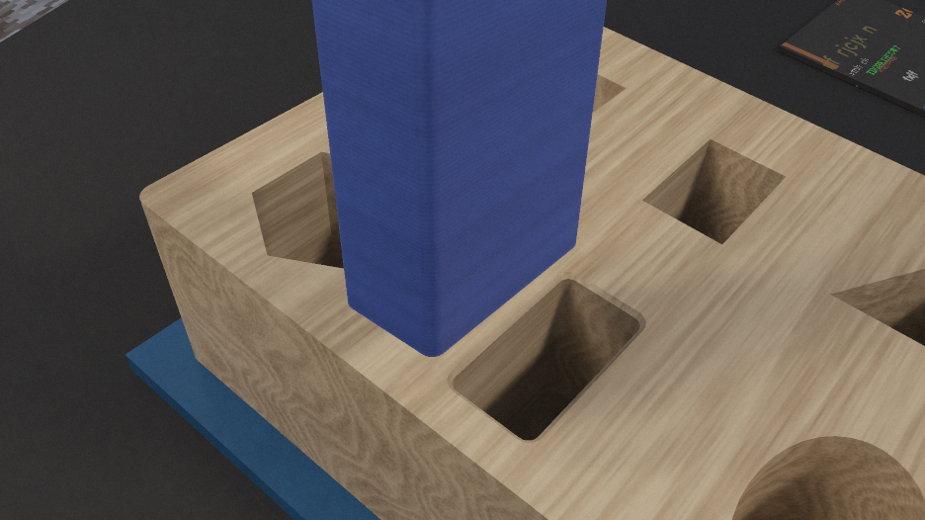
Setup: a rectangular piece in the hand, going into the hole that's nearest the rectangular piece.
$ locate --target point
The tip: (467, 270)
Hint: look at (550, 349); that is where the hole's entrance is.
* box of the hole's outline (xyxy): [447, 272, 645, 442]
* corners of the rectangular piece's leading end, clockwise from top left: (342, 302), (495, 198), (580, 241), (433, 361)
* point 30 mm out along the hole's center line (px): (571, 234)
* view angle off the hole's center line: 39 degrees
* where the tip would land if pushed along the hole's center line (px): (462, 368)
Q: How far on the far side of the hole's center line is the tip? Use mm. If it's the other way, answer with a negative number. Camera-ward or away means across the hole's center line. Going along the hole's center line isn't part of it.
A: -7
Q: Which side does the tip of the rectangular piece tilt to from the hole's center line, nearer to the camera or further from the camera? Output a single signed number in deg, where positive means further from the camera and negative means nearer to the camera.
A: -6
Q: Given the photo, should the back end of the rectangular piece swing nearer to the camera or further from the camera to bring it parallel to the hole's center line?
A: nearer
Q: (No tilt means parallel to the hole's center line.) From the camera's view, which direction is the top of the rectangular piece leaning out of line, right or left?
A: Left
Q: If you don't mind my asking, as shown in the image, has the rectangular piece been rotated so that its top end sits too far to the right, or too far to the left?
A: Its top end sits 2° too far to the left.
